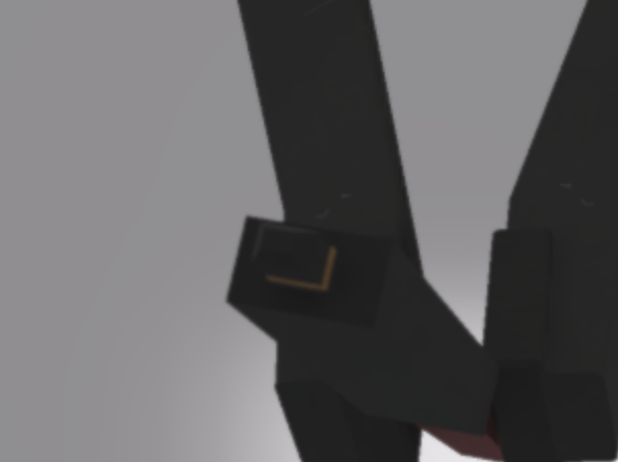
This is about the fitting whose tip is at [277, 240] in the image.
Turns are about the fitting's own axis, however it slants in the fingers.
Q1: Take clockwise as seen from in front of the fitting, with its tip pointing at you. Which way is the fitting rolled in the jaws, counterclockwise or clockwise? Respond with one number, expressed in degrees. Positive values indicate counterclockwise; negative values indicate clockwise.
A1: -12

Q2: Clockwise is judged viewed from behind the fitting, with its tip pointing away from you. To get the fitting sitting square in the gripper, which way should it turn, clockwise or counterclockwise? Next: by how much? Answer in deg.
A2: Clockwise, 12°

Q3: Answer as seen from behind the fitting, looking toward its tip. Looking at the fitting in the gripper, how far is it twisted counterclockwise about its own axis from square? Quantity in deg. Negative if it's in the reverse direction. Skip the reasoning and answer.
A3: 12

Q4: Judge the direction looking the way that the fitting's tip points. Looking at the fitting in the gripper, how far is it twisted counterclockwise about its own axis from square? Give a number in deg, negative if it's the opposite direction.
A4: 12
